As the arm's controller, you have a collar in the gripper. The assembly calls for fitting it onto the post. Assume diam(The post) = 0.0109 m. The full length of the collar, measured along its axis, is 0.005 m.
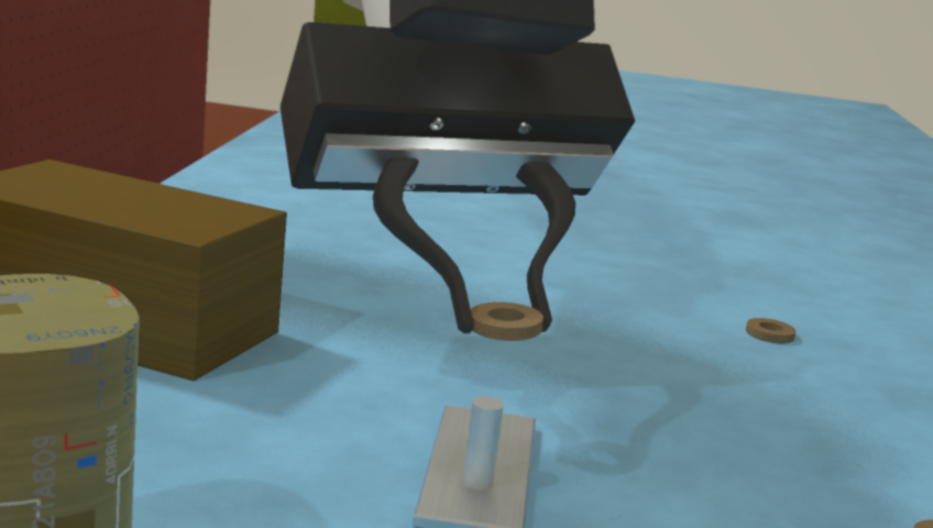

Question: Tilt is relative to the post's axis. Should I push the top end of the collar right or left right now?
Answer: Right
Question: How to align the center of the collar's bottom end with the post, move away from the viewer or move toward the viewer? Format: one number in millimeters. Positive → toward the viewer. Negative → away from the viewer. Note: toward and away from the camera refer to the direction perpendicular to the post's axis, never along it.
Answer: 5.3
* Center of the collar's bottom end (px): (505, 327)
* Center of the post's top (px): (488, 403)
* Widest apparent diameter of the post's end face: 32 px
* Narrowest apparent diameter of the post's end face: 13 px
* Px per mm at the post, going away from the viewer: 1.2
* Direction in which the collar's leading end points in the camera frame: [-0.06, 0.95, 0.31]
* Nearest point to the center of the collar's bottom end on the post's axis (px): (497, 332)
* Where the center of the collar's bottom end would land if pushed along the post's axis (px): (495, 398)
